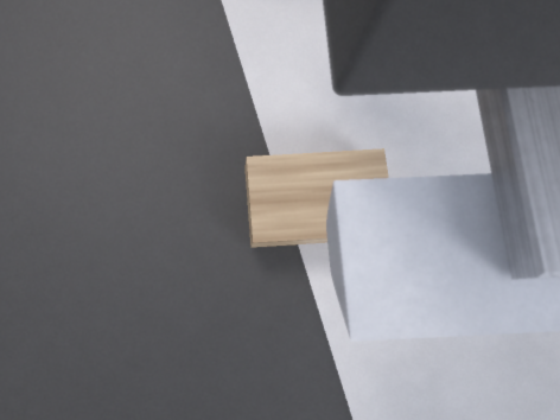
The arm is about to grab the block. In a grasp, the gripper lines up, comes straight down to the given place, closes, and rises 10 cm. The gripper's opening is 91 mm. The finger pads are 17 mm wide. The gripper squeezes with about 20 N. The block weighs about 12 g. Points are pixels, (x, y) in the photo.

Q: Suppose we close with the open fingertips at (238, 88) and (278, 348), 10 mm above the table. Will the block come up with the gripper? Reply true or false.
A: true
